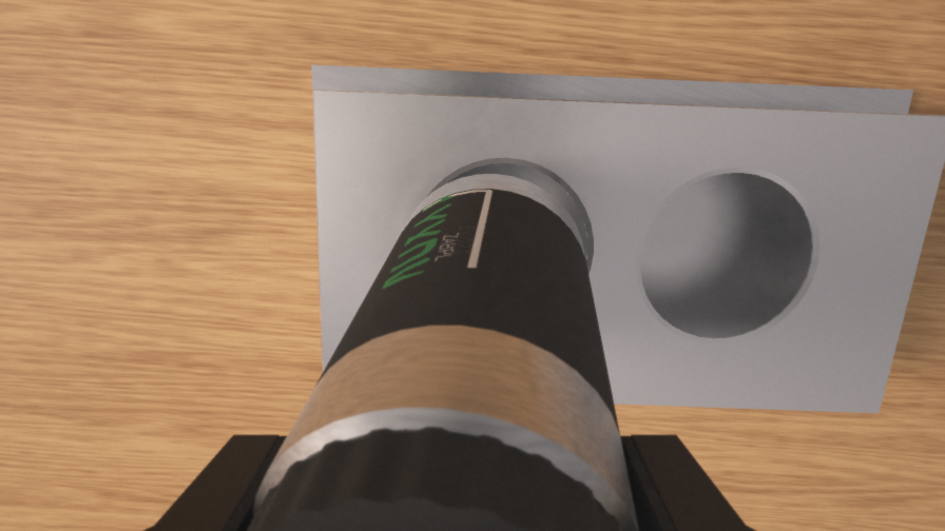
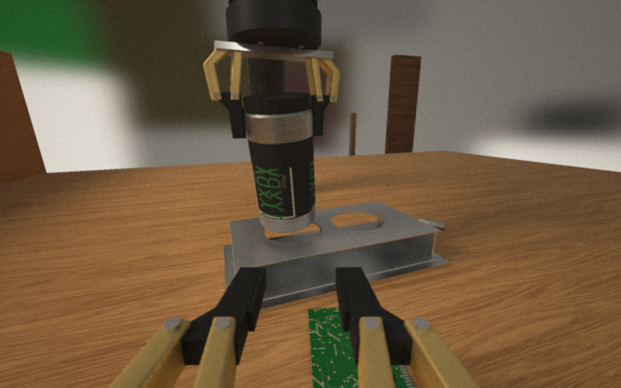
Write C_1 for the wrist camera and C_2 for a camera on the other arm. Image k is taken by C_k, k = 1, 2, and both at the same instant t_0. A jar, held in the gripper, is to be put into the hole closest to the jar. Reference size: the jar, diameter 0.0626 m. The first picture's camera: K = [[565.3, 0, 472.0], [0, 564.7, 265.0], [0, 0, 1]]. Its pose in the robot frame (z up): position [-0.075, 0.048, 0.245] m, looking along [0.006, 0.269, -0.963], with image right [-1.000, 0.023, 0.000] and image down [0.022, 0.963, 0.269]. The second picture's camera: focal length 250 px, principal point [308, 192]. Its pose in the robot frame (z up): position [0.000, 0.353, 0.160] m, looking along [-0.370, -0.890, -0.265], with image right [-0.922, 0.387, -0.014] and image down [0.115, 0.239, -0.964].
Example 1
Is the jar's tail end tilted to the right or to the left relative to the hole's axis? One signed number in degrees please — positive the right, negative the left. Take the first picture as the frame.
-5.6
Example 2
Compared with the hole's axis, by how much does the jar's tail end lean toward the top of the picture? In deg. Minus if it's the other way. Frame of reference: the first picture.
-9.8
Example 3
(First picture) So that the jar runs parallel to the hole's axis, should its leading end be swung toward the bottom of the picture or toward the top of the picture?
down
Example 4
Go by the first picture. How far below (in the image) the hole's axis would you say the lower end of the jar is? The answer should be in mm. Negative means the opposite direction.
0
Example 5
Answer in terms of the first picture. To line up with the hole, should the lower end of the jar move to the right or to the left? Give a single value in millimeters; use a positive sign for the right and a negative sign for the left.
4
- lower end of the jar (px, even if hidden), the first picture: [491, 260]
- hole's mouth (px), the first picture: [501, 250]
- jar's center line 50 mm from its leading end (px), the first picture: [478, 340]
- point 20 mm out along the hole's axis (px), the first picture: [504, 265]
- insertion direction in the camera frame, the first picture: [0.00, -0.27, 0.96]
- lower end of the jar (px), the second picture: [288, 217]
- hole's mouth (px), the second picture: [292, 229]
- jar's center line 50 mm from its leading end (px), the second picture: [284, 176]
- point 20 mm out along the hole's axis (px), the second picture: [291, 213]
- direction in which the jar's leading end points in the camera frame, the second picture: [0.04, 0.89, 0.45]
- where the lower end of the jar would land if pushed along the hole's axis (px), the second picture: [288, 230]
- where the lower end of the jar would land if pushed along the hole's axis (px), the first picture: [490, 249]
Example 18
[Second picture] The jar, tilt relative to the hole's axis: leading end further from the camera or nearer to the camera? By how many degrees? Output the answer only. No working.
further, 11.1 deg
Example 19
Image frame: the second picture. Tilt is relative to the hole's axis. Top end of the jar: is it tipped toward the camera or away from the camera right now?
toward
